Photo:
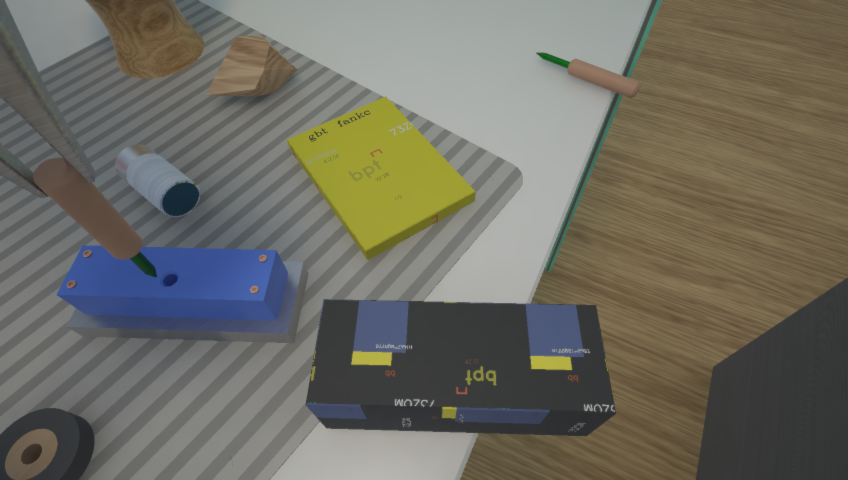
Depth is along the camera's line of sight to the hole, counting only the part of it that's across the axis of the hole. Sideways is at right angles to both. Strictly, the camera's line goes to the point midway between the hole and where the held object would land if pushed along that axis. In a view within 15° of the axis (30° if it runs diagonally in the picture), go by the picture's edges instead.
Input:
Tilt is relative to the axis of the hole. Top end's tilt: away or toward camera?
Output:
toward
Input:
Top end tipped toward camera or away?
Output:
toward
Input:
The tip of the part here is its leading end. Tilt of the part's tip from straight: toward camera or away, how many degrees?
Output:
Away, 9°
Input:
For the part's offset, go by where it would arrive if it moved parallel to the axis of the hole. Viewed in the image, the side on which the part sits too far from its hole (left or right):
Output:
Left
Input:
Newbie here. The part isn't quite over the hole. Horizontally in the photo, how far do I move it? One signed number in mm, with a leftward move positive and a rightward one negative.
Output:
-3.4 mm
